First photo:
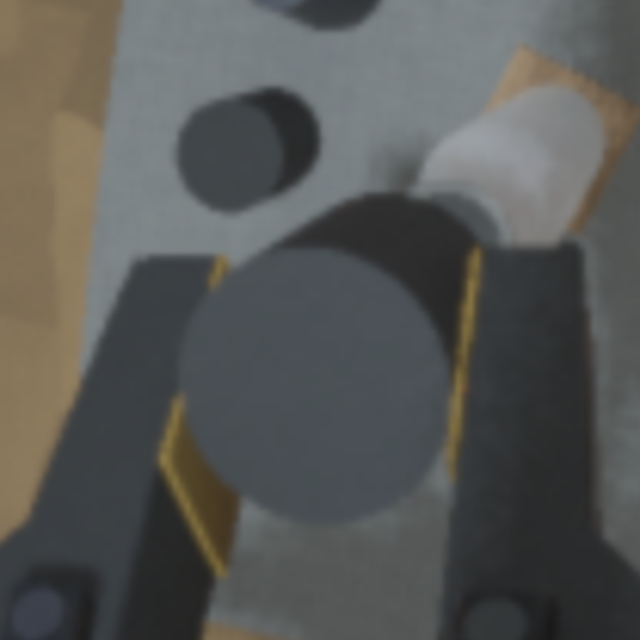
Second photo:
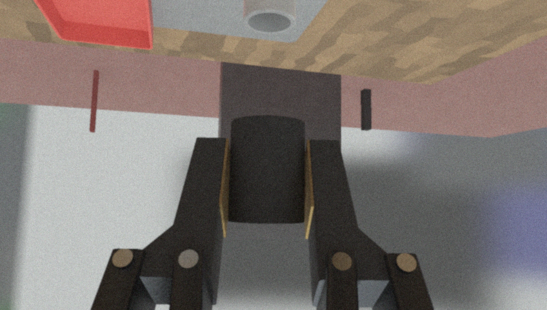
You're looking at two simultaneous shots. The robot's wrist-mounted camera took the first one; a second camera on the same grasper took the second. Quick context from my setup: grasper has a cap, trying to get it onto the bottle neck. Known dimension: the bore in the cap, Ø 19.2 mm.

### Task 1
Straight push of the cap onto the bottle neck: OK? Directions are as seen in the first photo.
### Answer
Yes. It's lined up and straight, so slide it straight on.
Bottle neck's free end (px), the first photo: (448, 247)
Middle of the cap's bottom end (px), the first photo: (390, 305)
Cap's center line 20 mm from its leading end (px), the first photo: (344, 354)
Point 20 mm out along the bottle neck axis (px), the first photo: (418, 279)
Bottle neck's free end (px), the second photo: (269, 23)
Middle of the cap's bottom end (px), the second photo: (268, 123)
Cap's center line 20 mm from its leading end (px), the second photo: (266, 185)
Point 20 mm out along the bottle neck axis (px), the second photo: (268, 81)
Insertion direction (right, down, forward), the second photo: [0.02, -0.99, 0.11]
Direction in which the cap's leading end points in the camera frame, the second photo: [0.02, -0.99, 0.11]
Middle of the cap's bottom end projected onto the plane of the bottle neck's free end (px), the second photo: (270, 23)
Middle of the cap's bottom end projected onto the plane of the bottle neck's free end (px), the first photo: (446, 246)
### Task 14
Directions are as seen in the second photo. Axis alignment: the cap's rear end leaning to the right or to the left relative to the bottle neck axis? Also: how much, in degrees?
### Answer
0°
